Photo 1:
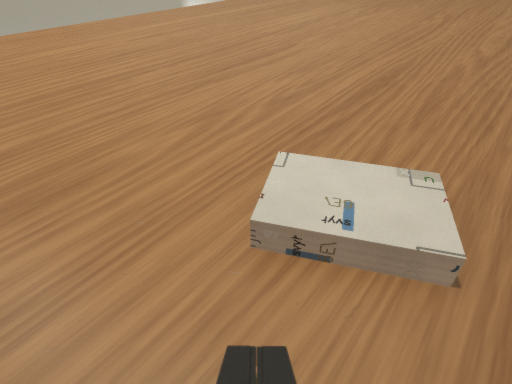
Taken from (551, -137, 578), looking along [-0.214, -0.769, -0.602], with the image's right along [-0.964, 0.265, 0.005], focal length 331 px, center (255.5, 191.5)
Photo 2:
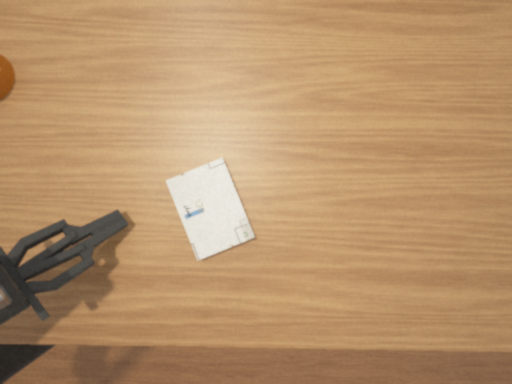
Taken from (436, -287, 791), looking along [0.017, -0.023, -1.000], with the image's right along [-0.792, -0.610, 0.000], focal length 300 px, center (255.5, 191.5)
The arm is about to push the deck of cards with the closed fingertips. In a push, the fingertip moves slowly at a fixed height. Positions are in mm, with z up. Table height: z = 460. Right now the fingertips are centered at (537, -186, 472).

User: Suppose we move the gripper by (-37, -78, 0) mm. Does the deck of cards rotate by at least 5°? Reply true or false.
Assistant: true
